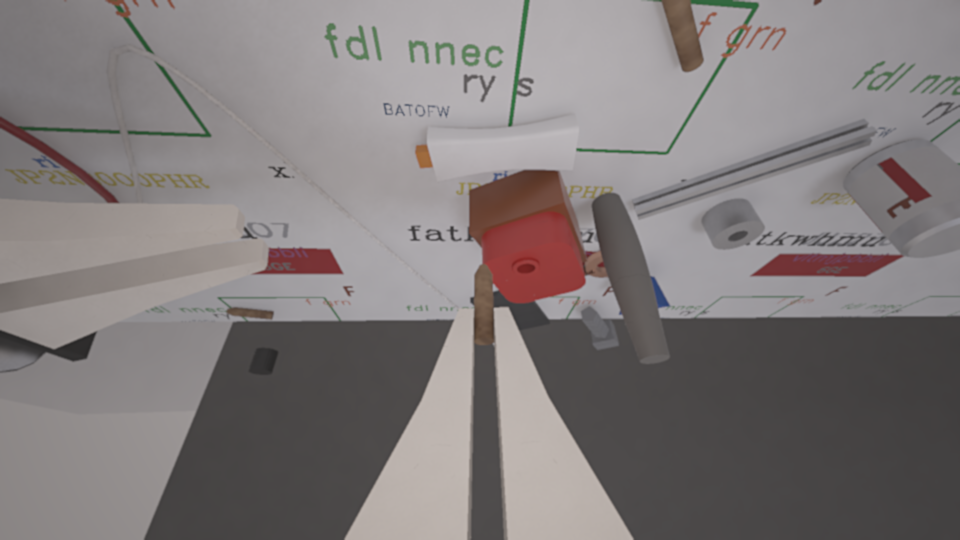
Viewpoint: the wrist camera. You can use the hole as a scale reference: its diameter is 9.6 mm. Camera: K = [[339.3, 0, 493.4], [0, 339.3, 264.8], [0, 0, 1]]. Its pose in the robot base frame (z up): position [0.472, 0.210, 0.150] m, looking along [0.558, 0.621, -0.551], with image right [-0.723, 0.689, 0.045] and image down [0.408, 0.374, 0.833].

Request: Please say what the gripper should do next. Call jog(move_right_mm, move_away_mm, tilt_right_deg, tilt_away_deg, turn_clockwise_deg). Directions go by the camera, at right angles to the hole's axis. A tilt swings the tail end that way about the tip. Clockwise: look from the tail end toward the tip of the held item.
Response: jog(20.8, 19.7, 1, 0, 0)
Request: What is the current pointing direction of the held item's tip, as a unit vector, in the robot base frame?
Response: [-0.01, 0.01, -1.00]
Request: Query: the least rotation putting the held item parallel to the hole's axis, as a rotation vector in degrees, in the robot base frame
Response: [0, -1, 0]
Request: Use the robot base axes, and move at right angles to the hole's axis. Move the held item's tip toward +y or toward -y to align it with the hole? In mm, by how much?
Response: +y, 28.4 mm
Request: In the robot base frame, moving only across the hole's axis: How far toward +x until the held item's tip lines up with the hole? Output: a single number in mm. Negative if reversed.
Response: -3.5
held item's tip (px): [483, 266]
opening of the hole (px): [526, 268]
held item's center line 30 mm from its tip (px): [484, 327]
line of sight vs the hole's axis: 58 degrees
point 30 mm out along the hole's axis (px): [532, 322]
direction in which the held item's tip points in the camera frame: [-0.03, -0.84, 0.55]
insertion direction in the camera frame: [-0.04, -0.83, 0.55]
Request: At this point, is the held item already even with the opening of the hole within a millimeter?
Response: no
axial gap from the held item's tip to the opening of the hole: 9.4 mm
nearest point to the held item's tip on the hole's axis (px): [527, 284]
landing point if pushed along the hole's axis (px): [482, 249]
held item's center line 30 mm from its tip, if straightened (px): [485, 327]
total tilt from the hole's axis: 1 degree
